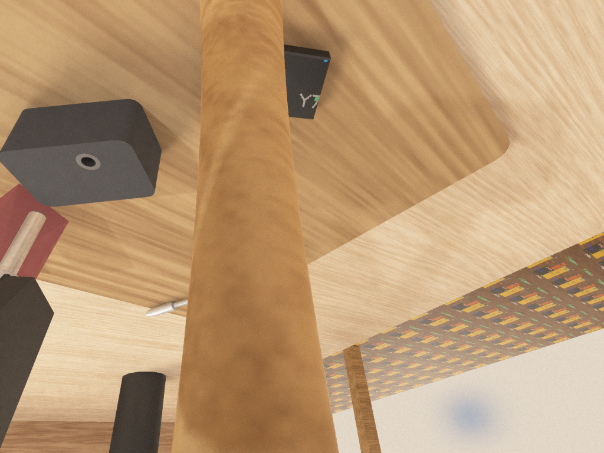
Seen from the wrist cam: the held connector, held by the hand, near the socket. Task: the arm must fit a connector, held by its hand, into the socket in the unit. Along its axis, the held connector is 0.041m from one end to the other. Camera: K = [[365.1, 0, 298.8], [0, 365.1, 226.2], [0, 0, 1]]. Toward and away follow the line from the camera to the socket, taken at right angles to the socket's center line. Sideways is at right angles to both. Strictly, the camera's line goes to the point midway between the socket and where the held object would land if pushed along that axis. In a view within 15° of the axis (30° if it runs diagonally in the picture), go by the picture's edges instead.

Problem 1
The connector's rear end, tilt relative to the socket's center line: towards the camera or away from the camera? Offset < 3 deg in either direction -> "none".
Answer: Away

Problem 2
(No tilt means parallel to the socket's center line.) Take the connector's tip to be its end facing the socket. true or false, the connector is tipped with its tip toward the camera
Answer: true

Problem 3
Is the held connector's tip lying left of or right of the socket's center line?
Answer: Left

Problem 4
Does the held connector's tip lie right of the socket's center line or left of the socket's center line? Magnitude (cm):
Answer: 0.72 cm left

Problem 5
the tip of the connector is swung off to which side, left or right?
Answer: right

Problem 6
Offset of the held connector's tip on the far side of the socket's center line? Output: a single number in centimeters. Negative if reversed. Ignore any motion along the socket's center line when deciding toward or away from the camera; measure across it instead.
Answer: -0.93

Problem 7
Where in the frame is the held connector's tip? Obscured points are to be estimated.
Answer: (38, 214)

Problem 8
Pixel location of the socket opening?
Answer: (88, 161)

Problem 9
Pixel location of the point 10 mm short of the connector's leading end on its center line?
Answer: (20, 246)

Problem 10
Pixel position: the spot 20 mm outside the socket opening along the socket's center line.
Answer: (73, 206)

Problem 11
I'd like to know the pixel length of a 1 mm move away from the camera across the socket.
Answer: 2.0

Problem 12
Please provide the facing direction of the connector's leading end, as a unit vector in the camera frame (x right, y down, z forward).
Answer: [0.05, -0.83, 0.56]

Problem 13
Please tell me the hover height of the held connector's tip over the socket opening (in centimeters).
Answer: 3.22

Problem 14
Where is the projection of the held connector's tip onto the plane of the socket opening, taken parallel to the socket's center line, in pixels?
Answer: (70, 134)

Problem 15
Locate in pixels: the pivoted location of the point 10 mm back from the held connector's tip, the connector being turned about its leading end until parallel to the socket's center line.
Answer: (25, 245)
